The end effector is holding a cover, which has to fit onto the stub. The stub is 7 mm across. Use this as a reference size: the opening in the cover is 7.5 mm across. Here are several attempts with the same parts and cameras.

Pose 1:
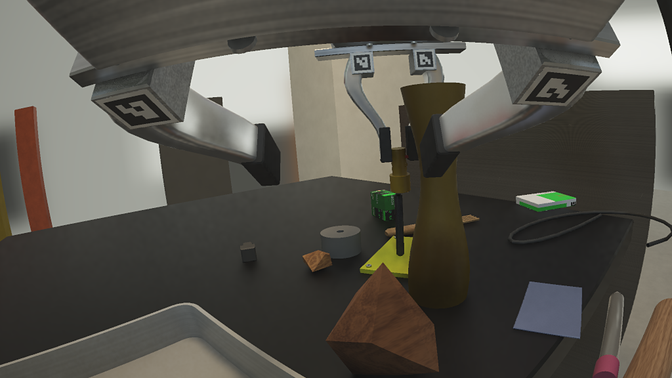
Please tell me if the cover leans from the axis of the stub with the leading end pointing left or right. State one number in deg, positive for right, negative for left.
0

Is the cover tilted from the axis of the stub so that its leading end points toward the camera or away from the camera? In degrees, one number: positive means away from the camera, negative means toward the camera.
6
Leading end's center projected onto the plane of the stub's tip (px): (400, 194)
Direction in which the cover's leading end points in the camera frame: [0.11, 0.96, 0.27]

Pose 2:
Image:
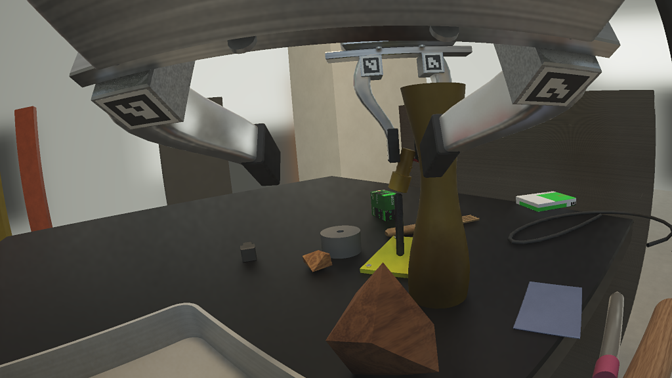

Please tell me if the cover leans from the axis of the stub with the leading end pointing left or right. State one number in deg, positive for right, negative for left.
-19
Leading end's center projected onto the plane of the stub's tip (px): (397, 193)
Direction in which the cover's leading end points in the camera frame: [-0.24, 0.94, 0.22]

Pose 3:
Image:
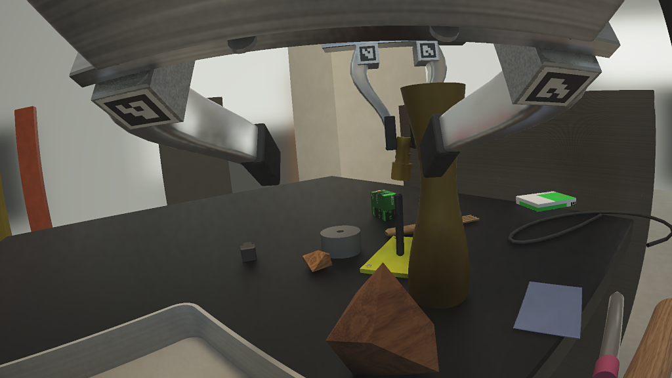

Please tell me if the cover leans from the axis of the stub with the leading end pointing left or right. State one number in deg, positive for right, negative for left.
-8
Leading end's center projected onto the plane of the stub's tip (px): (401, 192)
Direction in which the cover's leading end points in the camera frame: [-0.05, 0.98, 0.19]

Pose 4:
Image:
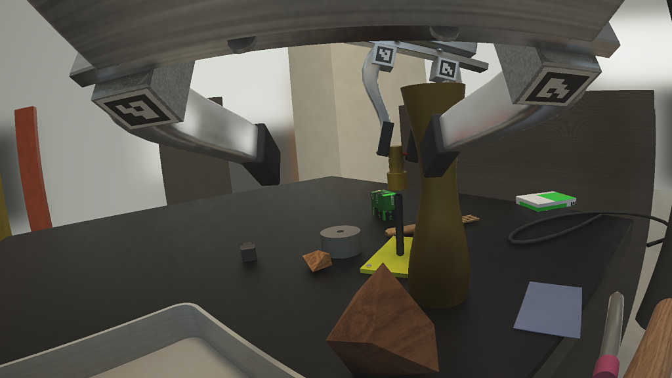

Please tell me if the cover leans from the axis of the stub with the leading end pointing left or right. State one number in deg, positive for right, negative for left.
1

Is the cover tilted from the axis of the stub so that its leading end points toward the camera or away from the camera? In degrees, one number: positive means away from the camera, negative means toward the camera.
2
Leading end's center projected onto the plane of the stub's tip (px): (398, 193)
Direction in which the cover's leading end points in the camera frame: [0.11, 0.97, 0.21]

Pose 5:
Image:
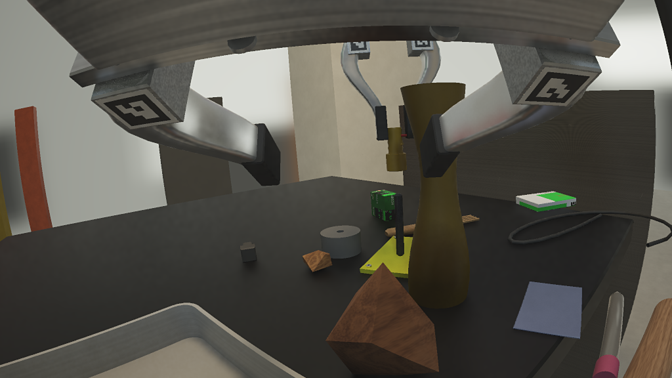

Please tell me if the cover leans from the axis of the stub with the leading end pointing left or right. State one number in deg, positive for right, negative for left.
0

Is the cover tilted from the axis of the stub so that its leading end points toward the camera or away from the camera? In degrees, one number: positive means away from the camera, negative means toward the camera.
0
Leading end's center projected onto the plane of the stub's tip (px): (398, 193)
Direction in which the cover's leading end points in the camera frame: [0.08, 0.98, 0.18]

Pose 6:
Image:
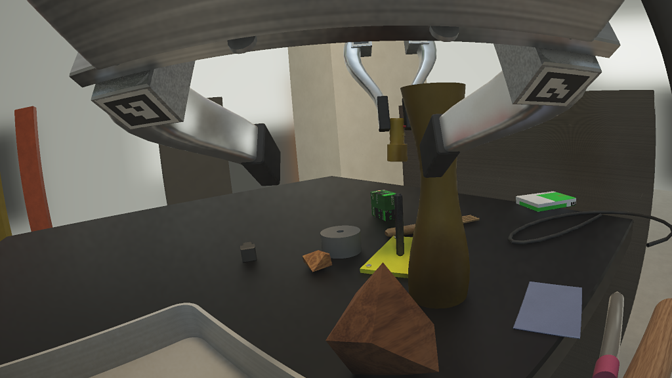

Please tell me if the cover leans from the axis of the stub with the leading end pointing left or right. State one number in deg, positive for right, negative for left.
-3
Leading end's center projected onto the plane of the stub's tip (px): (399, 193)
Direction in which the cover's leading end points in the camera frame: [0.03, 0.98, 0.18]

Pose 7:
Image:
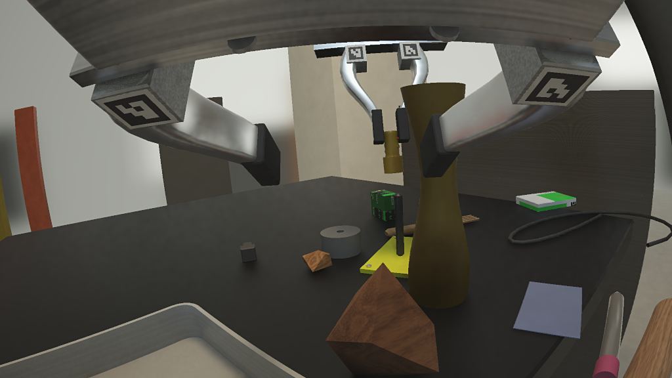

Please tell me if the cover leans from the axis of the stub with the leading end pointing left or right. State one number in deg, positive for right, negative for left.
2

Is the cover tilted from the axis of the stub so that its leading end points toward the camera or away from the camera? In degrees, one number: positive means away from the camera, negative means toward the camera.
-4
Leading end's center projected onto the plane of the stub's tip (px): (395, 191)
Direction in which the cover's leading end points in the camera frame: [0.10, 0.99, 0.10]

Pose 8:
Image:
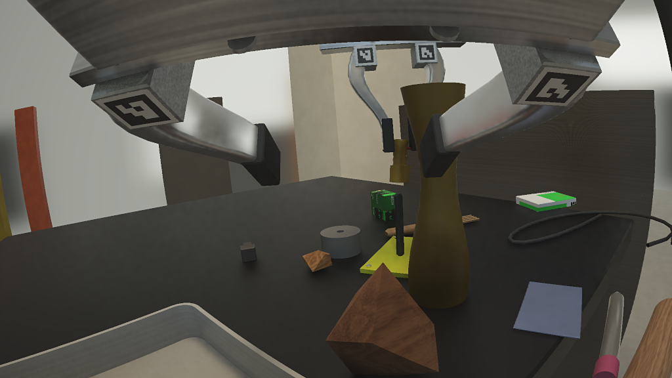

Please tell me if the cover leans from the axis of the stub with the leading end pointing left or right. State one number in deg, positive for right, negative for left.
-5

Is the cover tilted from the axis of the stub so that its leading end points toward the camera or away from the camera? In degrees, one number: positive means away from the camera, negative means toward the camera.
-6
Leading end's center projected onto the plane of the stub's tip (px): (400, 193)
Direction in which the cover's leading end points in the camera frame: [-0.02, 1.00, 0.08]
